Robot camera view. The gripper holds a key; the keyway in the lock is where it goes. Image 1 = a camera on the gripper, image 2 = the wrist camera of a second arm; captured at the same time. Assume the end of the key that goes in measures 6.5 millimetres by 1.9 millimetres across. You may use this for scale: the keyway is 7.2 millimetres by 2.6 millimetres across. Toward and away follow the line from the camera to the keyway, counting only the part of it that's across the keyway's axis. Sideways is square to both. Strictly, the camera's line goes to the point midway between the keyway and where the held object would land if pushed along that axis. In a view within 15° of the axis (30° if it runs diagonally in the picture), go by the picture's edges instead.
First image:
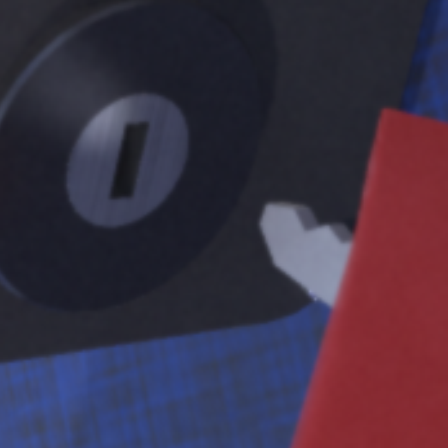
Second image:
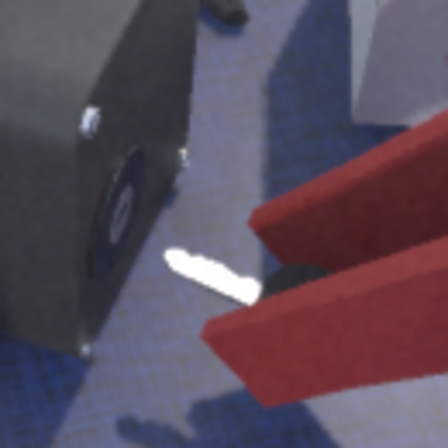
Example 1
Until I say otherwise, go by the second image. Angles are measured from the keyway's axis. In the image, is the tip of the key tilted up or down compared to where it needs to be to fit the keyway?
up
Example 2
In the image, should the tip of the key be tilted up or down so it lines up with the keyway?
down
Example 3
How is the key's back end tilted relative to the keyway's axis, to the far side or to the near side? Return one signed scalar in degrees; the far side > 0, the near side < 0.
+1
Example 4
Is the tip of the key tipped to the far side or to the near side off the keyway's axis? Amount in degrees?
near side, 1 degree
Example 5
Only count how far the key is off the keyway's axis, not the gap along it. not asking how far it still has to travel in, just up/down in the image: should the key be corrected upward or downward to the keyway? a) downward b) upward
b
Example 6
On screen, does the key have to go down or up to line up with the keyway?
Up
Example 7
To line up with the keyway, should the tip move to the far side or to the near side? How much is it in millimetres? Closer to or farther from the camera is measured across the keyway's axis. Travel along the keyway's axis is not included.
near side, 5 mm
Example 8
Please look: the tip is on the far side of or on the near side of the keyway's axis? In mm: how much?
far side, 5 mm
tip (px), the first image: x=271, y=213
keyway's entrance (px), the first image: x=129, y=160
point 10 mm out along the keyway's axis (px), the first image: x=196, y=208
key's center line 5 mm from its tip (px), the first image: x=309, y=241
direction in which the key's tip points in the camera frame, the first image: [-0.71, -0.43, 0.56]
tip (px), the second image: x=166, y=255
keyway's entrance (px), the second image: x=121, y=214
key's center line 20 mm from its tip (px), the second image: x=248, y=292
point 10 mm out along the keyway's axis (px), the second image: x=164, y=228
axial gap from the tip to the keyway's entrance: 11 mm
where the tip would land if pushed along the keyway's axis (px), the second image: x=119, y=240
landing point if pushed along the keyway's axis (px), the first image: x=195, y=161
